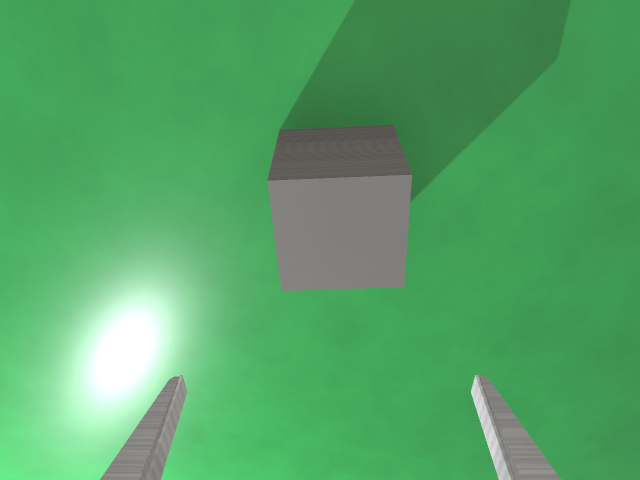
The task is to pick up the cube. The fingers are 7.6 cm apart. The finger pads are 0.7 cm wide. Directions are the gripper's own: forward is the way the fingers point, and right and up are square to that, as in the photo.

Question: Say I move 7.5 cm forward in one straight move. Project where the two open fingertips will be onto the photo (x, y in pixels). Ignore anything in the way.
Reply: [233, 230] and [421, 229]

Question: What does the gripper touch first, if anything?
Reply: Nothing

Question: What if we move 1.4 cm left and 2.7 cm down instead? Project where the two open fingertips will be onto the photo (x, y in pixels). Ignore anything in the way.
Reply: [156, 442] and [410, 443]

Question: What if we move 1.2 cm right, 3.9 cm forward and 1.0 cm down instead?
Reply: [254, 310] and [473, 309]

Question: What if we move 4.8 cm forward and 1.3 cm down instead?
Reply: [225, 301] and [431, 300]

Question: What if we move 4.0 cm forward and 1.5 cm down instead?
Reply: [221, 318] and [435, 318]

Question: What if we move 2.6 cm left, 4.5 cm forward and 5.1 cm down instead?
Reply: [172, 375] and [357, 375]

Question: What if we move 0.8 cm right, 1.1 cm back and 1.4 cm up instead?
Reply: [198, 382] and [534, 382]

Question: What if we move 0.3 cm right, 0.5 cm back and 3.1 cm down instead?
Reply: [210, 464] and [469, 464]
